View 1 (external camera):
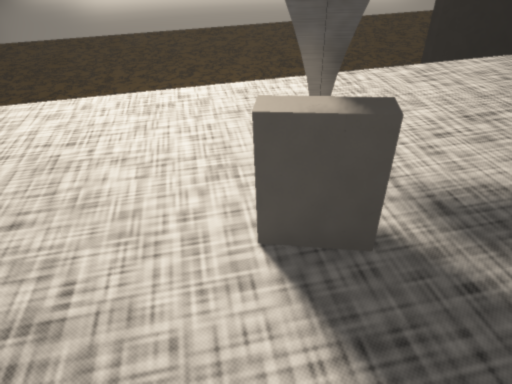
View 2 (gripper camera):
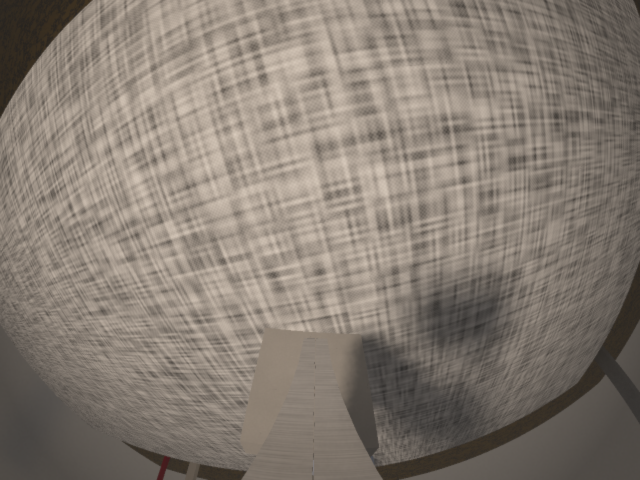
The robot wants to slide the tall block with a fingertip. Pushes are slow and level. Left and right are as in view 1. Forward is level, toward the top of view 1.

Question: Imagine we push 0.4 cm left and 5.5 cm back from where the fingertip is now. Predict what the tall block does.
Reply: It starts to tip over.
